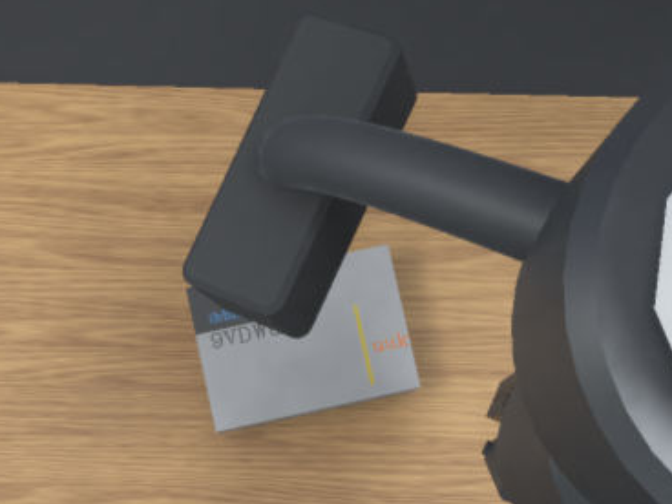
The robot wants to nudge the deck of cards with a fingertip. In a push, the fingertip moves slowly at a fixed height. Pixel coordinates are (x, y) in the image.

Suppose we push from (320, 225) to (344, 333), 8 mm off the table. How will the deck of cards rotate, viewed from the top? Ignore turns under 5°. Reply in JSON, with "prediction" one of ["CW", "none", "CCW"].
{"prediction": "CW"}
